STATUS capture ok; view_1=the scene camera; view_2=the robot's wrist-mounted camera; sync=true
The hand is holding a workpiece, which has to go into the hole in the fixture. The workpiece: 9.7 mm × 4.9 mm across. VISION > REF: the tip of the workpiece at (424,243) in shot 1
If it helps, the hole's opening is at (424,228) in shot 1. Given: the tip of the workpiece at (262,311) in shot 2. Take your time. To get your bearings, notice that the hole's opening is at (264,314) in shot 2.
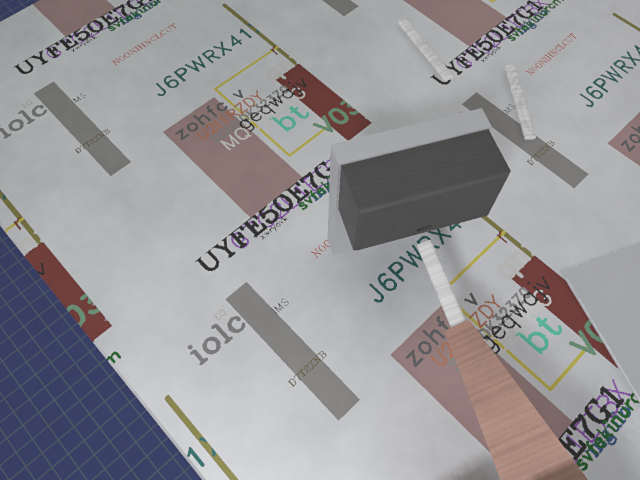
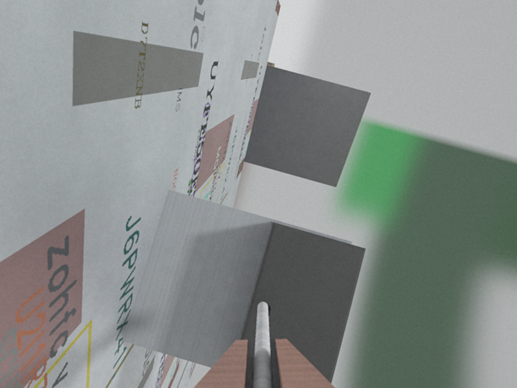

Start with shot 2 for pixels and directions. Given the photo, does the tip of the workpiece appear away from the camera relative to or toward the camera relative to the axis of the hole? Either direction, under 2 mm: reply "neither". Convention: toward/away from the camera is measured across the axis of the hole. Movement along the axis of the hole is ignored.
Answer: Toward
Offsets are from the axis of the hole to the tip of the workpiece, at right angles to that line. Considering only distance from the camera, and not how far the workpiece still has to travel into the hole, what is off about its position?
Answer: It is too close to the camera
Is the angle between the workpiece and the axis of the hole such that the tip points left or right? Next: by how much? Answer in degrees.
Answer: Right, 0.3 deg
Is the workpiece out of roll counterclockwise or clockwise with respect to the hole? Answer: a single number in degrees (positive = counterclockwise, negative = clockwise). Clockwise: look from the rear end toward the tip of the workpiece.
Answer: 16.9
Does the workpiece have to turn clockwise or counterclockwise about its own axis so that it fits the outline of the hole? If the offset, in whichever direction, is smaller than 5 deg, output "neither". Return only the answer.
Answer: Clockwise
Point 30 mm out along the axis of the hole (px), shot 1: (442,269)
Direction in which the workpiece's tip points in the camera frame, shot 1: [-0.29, -0.85, 0.43]
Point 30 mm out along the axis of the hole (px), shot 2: (264,335)
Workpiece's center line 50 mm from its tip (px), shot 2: (262,357)
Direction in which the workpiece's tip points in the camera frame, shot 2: [0.02, 0.08, 1.00]
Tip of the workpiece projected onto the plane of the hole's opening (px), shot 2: (262,306)
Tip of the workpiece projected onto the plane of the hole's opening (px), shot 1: (418,230)
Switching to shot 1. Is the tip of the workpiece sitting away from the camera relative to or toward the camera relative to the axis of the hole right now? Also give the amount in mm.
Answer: Away, 1 mm
